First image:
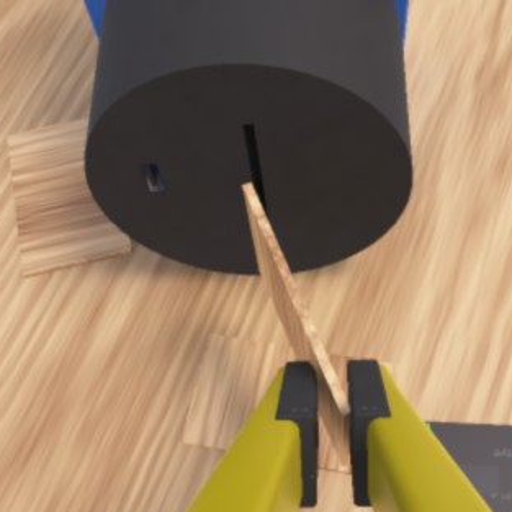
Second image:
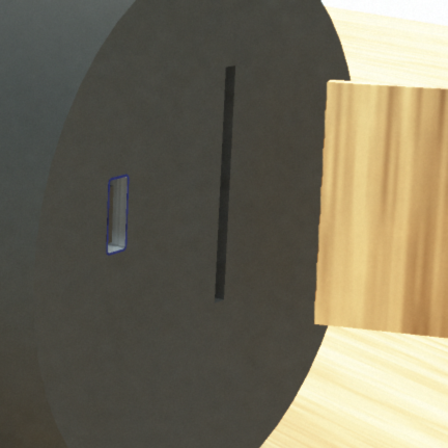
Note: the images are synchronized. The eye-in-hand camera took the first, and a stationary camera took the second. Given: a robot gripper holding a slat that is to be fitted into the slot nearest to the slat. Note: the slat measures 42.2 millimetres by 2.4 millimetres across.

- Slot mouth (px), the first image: x=256, y=175
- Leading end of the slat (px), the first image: x=255, y=230
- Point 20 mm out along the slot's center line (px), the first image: x=255, y=230
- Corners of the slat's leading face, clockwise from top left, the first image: x=242, y=184, x=250, y=182, x=266, y=267, x=259, y=270
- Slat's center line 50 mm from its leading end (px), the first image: x=317, y=375
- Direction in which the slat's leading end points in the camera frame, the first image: [-0.36, -0.86, 0.36]
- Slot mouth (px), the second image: x=224, y=186
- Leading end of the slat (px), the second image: x=321, y=203
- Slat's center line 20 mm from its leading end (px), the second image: x=440, y=213
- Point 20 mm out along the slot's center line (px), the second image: x=322, y=203
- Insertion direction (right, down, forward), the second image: [-0.75, -0.18, 0.63]
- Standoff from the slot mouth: 19.8 mm
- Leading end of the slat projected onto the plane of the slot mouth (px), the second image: x=224, y=186
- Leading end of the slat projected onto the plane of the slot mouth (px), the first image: x=256, y=175

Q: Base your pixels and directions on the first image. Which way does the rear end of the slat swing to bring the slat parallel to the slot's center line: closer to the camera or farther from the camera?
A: Farther

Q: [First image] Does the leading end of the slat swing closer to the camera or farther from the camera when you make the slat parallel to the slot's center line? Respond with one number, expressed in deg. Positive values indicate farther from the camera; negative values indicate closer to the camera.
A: -3
